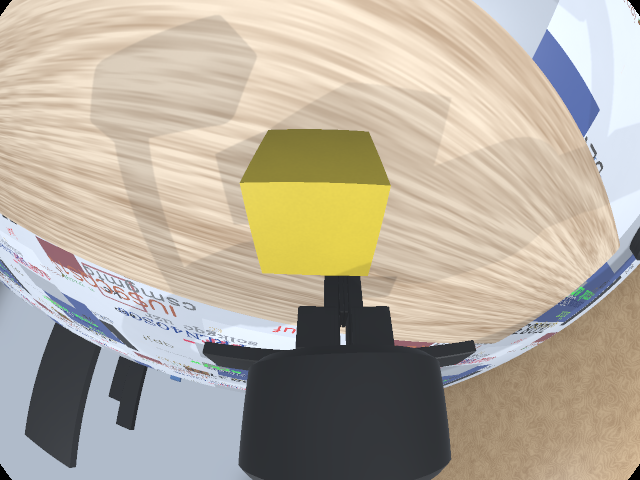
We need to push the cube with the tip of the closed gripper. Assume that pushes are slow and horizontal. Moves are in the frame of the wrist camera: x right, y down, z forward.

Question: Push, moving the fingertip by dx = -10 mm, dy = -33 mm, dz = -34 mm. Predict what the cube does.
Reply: It slides along with almost no turn.
